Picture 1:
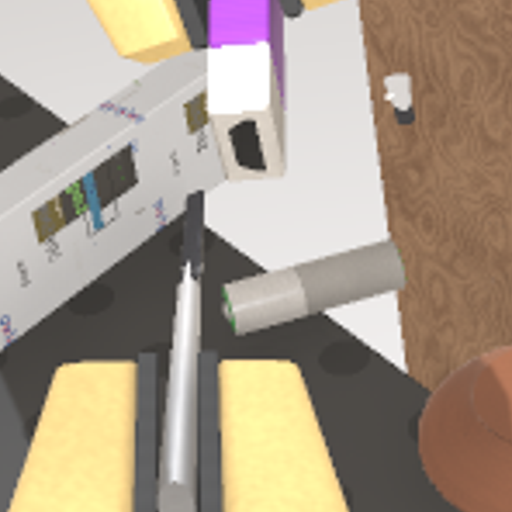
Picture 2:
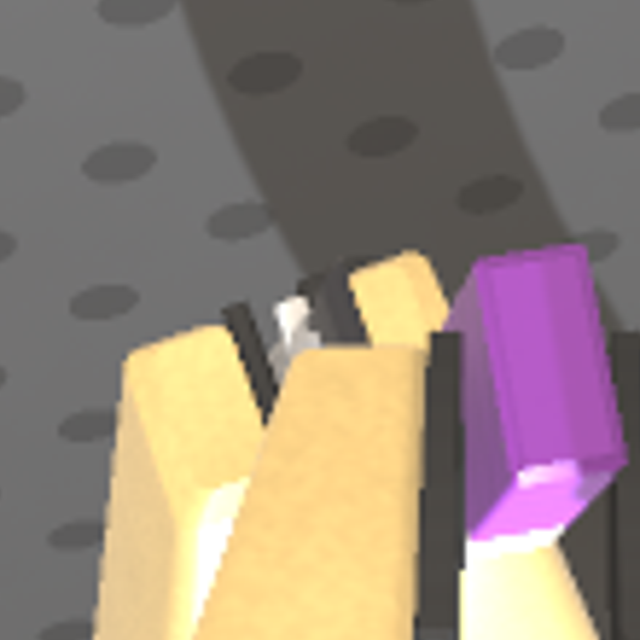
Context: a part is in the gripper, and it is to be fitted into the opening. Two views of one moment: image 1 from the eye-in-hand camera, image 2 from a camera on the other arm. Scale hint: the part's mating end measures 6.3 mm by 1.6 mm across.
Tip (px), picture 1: [195, 210]
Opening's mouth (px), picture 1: [246, 146]
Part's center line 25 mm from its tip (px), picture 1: [176, 485]
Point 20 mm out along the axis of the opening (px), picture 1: [244, 364]
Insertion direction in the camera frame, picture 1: [0.01, -0.72, 0.69]
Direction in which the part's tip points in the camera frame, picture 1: [0.04, -0.72, 0.69]
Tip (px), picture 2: [348, 320]
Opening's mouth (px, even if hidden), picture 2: [483, 455]
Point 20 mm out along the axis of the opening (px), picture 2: [440, 515]
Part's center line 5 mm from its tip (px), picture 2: [338, 340]
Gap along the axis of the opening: 0.2 mm
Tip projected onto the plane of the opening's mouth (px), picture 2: [348, 319]
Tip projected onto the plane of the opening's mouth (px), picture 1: [195, 208]

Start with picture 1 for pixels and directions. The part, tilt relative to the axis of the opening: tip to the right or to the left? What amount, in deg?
Right, 1 degree

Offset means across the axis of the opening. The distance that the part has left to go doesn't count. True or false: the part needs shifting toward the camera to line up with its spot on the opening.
True

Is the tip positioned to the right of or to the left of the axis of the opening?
Left

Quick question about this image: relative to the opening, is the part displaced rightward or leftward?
It's displaced leftward.

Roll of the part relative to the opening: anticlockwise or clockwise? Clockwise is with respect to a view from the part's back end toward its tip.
Clockwise

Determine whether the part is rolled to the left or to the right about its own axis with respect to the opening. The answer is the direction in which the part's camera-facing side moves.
Right
